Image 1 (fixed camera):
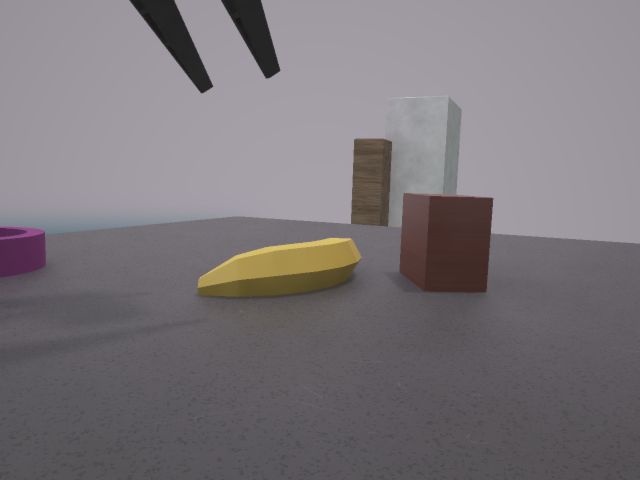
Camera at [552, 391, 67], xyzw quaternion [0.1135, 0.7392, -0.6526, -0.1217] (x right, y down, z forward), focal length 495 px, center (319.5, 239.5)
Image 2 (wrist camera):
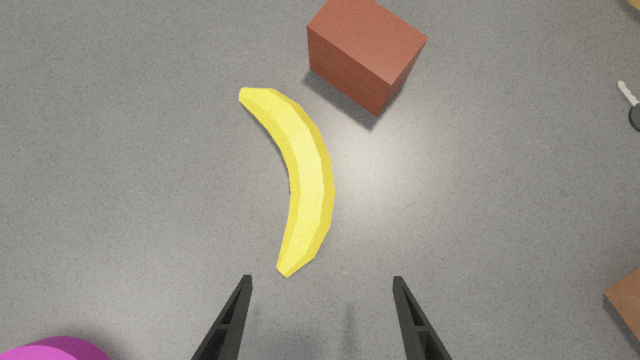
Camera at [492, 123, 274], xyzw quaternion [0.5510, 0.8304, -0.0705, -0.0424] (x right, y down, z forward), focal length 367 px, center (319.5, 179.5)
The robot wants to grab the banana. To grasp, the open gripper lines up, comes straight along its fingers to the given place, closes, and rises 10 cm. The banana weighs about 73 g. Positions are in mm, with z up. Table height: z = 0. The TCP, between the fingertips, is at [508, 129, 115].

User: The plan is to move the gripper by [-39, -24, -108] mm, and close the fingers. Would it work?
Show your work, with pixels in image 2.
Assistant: Open fingertips: [272, 201] and [353, 201]
Their height above the table: 7 mm
Way in: clear.
The fingers overlap it by 26 mm from their tips.
Width at the pads: 31 mm
Once gripped, the pads press on it about 5° from head-on.
Weight: about 73 g
Center of mass: [297, 168]
The pads can hold that.
Answer: Yes.
